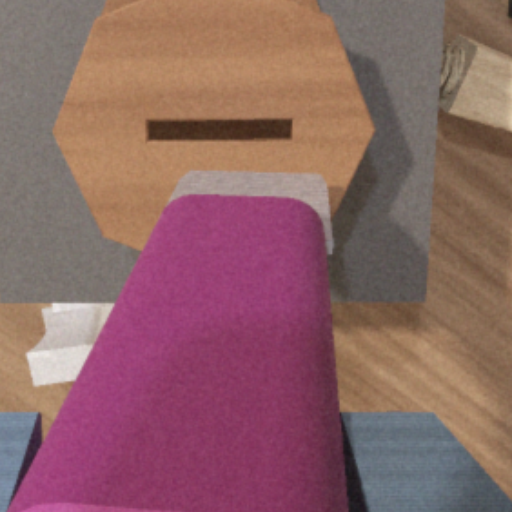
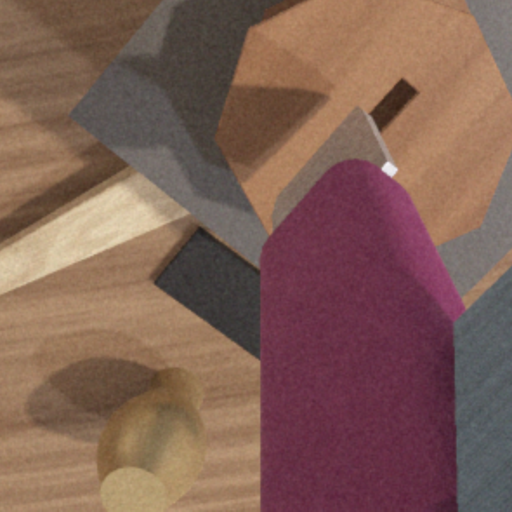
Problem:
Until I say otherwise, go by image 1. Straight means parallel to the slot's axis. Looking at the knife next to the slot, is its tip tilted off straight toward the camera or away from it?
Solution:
Its tip is tilted off away from the camera.
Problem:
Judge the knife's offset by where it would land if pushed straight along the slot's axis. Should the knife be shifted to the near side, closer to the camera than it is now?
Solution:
Yes
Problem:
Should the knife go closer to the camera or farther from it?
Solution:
Closer
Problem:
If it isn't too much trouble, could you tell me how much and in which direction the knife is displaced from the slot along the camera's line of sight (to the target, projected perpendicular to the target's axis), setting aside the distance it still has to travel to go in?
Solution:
6.2 mm away from the camera
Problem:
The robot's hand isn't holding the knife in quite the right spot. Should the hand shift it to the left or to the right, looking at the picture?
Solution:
It should shift it to the left.
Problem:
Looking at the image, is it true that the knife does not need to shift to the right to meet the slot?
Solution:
Yes
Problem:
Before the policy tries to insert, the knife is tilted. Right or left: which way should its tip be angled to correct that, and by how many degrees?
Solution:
Left, 5.9 degrees
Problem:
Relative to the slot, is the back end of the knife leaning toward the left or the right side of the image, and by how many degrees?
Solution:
Toward the left side, 5.9 degrees
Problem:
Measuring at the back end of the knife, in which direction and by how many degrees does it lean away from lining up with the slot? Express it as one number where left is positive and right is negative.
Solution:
+5.9°
